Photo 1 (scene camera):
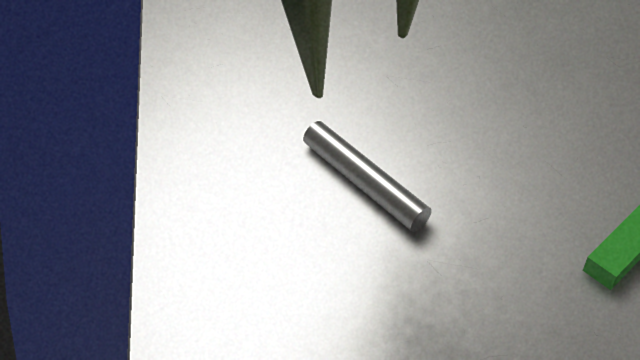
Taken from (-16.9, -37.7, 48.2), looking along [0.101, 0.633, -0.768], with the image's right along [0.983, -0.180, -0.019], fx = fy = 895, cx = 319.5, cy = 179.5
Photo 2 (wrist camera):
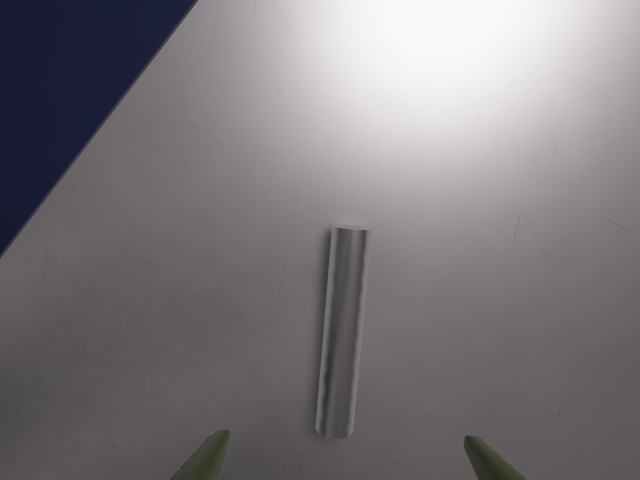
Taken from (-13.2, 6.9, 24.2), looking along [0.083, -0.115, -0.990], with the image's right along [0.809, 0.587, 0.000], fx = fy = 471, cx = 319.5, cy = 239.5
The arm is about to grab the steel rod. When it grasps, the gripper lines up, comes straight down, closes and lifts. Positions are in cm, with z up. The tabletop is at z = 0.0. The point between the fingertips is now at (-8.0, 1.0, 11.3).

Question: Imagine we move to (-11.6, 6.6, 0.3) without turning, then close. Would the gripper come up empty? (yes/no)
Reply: yes

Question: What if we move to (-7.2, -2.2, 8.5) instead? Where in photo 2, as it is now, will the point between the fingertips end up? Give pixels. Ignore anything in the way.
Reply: (306, 476)

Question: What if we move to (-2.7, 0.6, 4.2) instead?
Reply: (426, 423)

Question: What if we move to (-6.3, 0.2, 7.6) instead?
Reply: (364, 425)

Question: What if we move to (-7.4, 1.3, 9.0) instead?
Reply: (362, 408)

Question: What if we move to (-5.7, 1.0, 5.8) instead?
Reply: (384, 395)

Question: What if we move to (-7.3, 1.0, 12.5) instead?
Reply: (370, 478)

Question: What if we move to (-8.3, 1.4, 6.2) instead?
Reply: (339, 357)
